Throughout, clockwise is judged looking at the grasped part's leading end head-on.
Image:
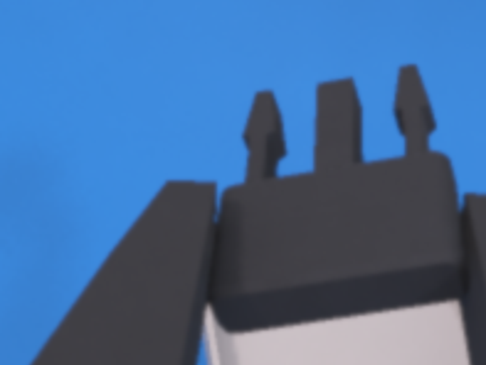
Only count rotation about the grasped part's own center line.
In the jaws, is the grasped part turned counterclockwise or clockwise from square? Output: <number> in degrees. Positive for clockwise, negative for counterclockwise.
17
